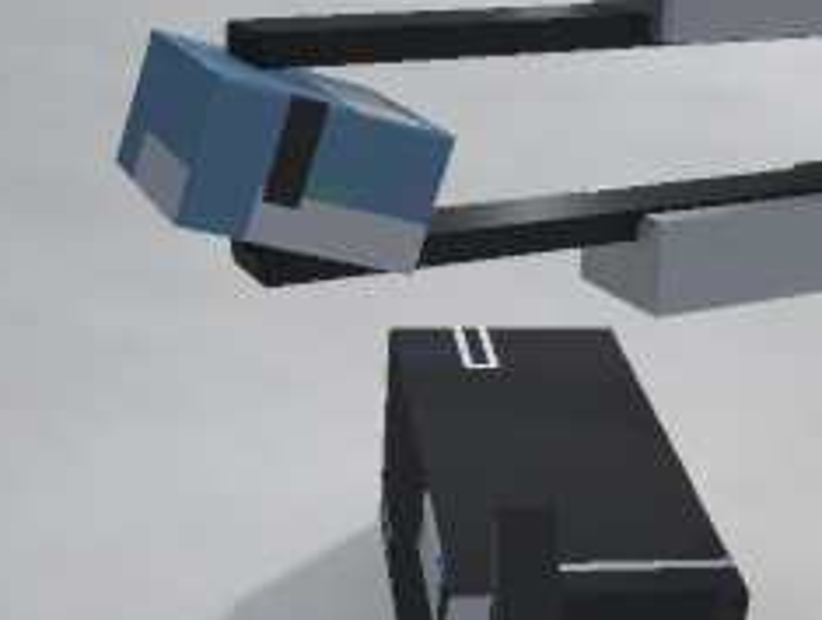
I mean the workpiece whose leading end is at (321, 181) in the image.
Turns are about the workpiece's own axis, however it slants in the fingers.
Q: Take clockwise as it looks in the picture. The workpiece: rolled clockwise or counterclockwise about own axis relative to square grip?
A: clockwise
